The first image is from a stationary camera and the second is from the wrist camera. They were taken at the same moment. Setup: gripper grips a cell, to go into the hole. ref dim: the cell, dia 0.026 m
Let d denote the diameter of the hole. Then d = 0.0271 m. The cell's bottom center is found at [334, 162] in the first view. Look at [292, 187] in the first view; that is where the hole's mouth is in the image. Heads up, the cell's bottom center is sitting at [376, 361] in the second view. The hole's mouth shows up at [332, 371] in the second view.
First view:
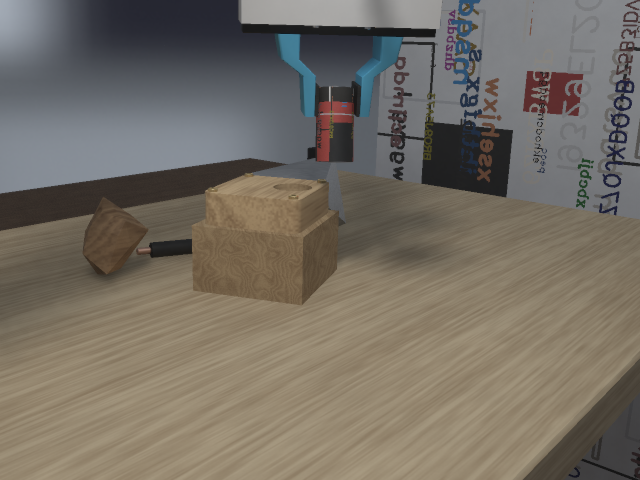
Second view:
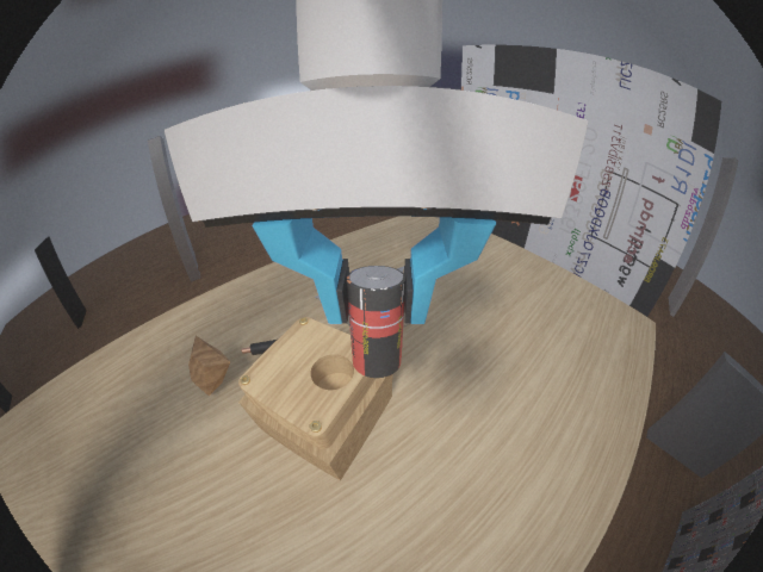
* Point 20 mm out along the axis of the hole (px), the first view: [293, 158]
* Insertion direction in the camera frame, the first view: [-0.03, 0.96, 0.27]
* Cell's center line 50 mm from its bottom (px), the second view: [376, 276]
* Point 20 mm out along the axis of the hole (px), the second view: [327, 350]
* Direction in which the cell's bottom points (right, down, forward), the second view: [-0.02, 0.88, 0.47]
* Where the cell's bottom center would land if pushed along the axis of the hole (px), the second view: [377, 380]
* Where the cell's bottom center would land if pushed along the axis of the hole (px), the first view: [333, 188]
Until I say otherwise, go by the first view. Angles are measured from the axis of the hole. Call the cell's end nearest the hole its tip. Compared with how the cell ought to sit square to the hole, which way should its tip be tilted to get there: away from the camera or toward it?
Away from the camera
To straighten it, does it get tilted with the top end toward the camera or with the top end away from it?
Top toward
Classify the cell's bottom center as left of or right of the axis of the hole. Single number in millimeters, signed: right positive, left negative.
28.4
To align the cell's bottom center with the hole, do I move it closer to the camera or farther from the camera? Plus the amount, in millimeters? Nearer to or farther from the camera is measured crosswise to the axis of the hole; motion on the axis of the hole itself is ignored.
Farther, 1.2 mm
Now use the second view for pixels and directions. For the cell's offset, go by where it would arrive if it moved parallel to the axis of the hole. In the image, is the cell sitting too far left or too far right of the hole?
Right
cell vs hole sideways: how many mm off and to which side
26.2 mm, right
